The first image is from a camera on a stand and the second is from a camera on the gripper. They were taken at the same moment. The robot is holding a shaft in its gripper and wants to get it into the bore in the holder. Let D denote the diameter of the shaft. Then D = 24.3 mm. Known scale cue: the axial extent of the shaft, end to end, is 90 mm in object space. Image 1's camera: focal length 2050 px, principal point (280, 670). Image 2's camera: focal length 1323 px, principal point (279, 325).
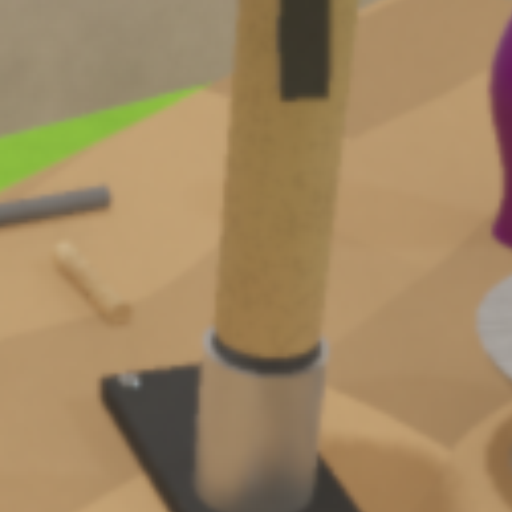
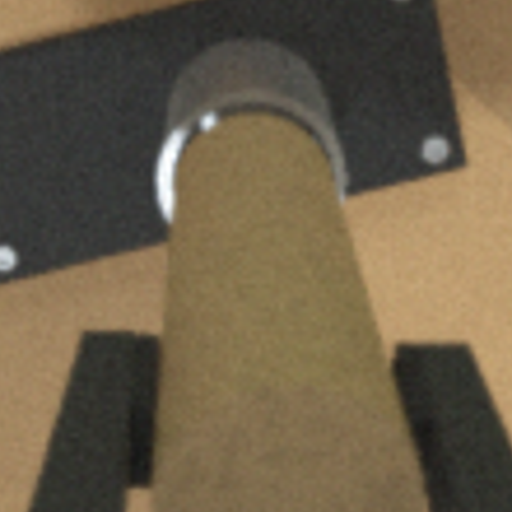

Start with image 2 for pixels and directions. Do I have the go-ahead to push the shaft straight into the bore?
Yes. It's lined up and straight, so guide it straight in.
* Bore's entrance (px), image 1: (266, 344)
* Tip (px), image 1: (267, 328)
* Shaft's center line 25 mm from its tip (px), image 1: (276, 229)
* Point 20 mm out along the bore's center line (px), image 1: (273, 266)
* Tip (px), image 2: (253, 192)
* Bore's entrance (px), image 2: (252, 183)
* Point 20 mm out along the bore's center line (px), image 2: (256, 226)
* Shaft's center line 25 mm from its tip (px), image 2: (259, 250)
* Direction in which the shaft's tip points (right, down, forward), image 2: [-0.05, -0.40, 0.91]
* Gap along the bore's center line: 4.2 mm
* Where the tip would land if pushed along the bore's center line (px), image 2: (252, 184)
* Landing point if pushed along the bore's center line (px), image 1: (266, 344)
